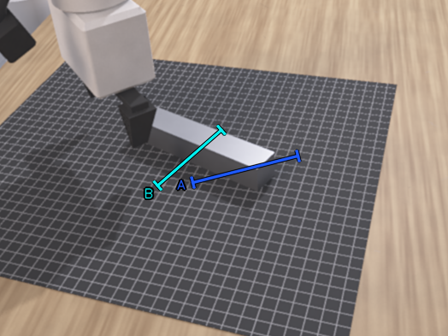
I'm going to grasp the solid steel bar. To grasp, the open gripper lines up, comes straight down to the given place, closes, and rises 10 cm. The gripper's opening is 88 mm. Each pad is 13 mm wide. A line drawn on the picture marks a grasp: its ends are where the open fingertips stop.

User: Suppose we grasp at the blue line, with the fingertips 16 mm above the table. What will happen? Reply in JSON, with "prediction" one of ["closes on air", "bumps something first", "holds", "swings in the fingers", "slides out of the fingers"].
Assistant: {"prediction": "swings in the fingers"}
